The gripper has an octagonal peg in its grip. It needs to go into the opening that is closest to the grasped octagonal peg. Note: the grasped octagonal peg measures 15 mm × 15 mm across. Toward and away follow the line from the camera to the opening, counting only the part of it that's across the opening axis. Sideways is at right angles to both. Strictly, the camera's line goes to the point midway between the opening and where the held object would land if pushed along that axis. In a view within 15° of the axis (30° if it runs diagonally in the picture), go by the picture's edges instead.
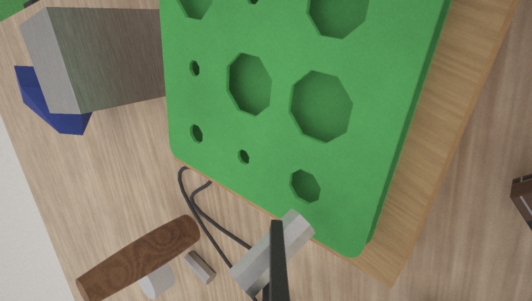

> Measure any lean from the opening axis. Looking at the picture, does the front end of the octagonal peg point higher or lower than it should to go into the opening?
higher

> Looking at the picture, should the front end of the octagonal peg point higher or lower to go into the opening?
lower

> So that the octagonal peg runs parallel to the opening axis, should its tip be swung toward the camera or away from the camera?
Away

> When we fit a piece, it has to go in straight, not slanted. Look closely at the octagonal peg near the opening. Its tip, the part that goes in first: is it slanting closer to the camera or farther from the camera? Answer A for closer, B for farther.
A

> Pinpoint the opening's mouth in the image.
(304, 187)

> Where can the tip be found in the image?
(302, 221)

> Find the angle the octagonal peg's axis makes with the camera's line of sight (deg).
79 degrees

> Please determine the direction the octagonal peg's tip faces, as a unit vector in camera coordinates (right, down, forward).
[0.72, -0.65, 0.25]

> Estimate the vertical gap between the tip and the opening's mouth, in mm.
11 mm

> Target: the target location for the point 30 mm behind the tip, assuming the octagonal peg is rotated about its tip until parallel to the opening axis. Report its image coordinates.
(259, 257)

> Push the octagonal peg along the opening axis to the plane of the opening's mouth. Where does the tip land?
(315, 210)
